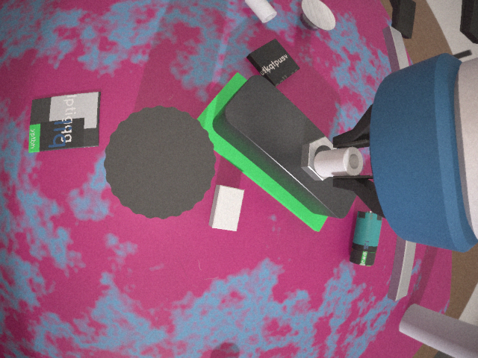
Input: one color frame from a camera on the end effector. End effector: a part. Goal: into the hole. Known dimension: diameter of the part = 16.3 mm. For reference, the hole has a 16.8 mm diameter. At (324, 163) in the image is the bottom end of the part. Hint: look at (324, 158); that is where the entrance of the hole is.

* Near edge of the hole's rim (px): (314, 159)
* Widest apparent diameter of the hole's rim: 26 px
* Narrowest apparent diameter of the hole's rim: 19 px
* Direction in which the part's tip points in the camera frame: [-0.32, -0.02, 0.95]
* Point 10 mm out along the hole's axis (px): (334, 156)
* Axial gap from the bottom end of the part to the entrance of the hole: 1.4 mm
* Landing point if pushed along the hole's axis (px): (322, 164)
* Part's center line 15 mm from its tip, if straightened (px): (340, 162)
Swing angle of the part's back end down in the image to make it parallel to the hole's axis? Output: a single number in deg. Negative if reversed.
0
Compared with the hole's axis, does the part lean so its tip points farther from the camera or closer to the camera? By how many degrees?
0°
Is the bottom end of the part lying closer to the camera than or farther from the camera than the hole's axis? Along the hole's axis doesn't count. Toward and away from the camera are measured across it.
Closer
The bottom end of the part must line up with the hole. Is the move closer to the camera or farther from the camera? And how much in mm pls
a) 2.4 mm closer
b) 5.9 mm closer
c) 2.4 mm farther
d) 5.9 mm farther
c
